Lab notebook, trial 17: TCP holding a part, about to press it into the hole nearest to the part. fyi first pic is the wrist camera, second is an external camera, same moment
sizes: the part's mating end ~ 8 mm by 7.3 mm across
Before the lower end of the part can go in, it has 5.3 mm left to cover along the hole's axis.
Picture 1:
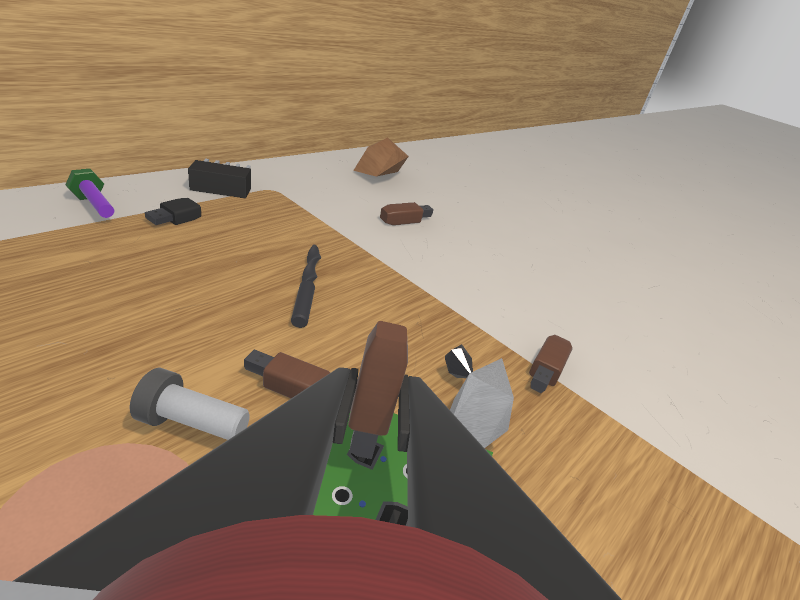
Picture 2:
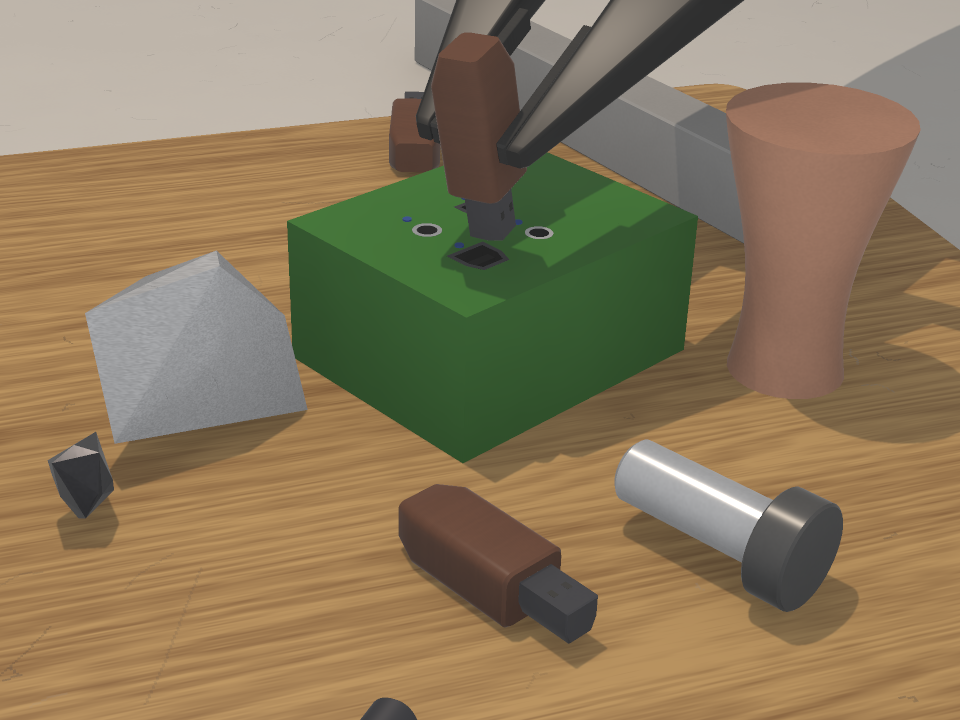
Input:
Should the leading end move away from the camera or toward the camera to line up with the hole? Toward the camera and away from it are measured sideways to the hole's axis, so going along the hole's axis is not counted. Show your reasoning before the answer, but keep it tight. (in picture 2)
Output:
Picture 2: leading end at (494, 230), hole at (480, 256)
Picture 1: leading end at (361, 448), hole at (364, 451)
Let g be the gap along the axis, d the offset away from picture 2's camera, and s the offset to the right in picture 2
s ≈ 2.8 mm
In picture 2 it looks 5.7 mm out along the axis: 0.89 g + 0.45 d = 5.7
In picture 1 it looks 0.7 mm out along the axis: 0.61 g - 0.67 d - 0.42 s = 0.7
Solving: g = 5.4 mm, d = 2.1 mm
Answer: Toward
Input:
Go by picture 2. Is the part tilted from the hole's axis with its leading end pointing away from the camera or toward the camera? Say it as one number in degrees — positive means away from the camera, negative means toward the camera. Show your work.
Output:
If it were straight, the part would be seen about 64° from end-on
It's seen about 56° from end-on
Its upper end leans 64 - 56 = 8° toward the camera, so its leading end points away from the camera
Answer: 8
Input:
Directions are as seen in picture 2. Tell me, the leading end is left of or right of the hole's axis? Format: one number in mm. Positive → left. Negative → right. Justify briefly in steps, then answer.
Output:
Leading end at (494, 230), hole at (480, 256)
Gap along the axis ≈ 5.3 mm
Pushed straight in, it lands at (493, 252)
Its miss has a component of 13.2 px right
Scale that way ≈ 4.71 px/mm
Offset = 13.2 / 4.71 = 2.8 mm
Answer: -2.8
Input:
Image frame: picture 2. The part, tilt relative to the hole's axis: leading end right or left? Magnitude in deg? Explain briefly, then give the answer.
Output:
Leading end at (494, 230)
30 mm back along its center line: (477, 106)
If it were straight, that would be at (499, 95)
The difference has a component of 21.6 px left
At about 5.0 px/mm, that's 21.6 / 5.0 = 4.3 mm
Its upper end leans asin(4.3 / 30) = 8° that way, so its leading end points right
Answer: Right, 8°
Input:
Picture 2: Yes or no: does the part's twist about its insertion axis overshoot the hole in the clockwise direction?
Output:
No
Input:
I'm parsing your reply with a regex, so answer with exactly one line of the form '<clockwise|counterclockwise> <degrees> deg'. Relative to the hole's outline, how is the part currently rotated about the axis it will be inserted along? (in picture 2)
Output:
counterclockwise 16 deg
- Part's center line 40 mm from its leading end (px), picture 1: (389, 341)
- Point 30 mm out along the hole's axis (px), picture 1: (378, 388)
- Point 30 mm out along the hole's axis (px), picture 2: (484, 123)
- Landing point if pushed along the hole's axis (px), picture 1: (359, 459)
